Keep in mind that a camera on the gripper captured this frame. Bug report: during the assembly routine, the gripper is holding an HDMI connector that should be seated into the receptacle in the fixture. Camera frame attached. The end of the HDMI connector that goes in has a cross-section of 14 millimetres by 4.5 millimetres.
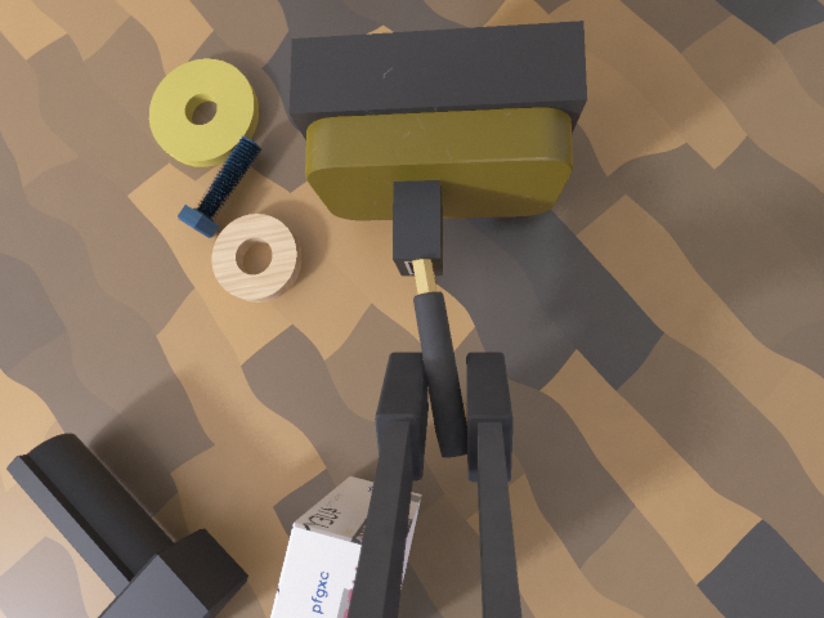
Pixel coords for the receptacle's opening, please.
(419, 267)
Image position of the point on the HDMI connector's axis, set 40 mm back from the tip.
(450, 419)
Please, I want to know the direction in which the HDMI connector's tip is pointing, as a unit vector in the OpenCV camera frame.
[-0.16, -0.97, 0.16]
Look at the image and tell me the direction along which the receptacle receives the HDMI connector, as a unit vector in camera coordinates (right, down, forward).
[0.00, -0.99, 0.14]
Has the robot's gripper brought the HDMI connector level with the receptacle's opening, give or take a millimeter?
yes
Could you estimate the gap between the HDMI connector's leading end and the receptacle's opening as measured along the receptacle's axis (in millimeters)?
0 mm
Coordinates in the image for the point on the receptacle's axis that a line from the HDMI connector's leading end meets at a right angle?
(419, 269)
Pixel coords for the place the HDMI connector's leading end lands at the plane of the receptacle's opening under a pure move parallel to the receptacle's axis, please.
(423, 263)
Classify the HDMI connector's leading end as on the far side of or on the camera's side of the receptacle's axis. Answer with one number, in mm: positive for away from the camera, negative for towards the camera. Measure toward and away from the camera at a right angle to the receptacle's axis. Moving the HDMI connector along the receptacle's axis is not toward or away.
-6
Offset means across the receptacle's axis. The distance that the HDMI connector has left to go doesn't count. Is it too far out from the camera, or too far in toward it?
Too far in toward the camera, 6 mm.
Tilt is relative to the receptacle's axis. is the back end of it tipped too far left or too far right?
right
